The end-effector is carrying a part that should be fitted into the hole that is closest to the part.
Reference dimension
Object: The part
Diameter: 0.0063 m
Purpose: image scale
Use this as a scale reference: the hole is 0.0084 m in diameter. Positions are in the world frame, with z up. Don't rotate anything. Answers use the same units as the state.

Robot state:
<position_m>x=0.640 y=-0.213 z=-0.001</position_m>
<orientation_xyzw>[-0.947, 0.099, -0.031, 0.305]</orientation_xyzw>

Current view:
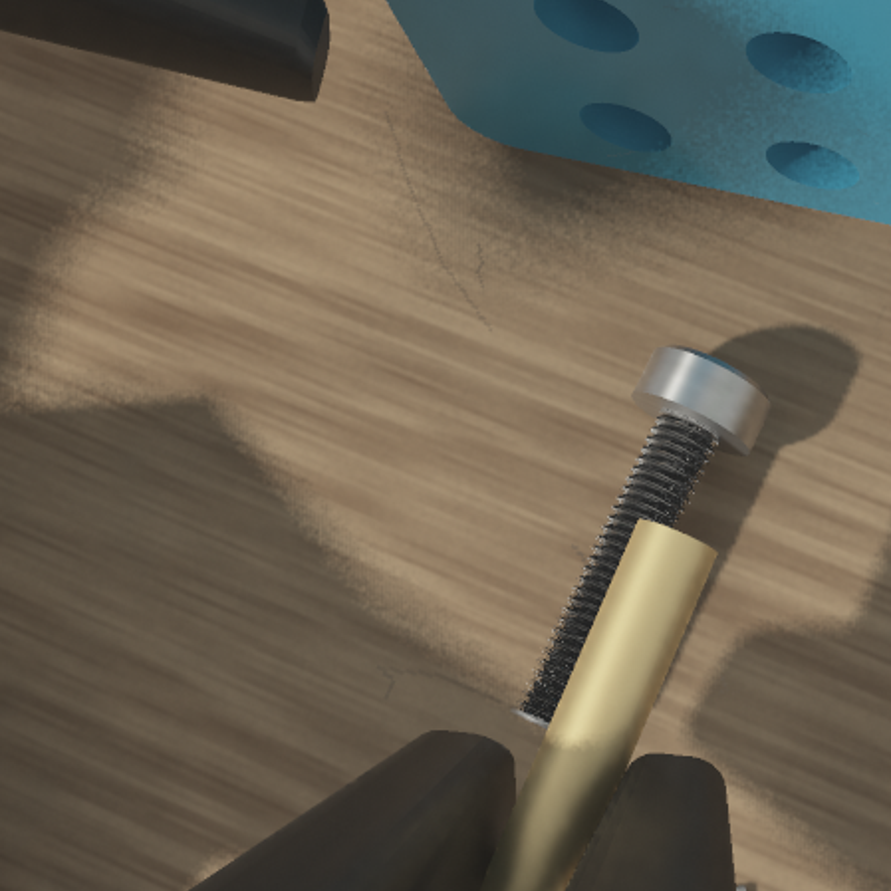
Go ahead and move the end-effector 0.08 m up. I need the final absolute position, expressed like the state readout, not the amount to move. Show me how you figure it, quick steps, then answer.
Now at x=0.640 y=-0.213 z=-0.001
Move by x=0.000 y=0.000 z=0.080
x: 0.640 + 0.000 = 0.640
y: -0.213 + 0.000 = -0.213
z: -0.001 + 0.080 = 0.079
Answer: x=0.640 y=-0.213 z=0.079
